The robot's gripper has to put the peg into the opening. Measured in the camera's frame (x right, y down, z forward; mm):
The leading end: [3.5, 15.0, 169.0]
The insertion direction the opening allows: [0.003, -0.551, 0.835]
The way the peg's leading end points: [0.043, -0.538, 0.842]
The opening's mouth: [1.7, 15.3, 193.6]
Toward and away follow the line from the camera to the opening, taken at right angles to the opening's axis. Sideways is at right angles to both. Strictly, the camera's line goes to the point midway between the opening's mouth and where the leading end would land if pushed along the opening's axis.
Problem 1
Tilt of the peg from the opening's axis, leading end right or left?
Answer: right
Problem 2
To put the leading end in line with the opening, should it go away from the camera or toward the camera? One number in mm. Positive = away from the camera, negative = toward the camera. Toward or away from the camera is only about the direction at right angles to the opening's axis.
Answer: 14
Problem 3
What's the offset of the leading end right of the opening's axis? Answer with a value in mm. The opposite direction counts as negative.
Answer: 2
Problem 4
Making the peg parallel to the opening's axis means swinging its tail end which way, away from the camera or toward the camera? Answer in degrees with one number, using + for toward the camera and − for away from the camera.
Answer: -1
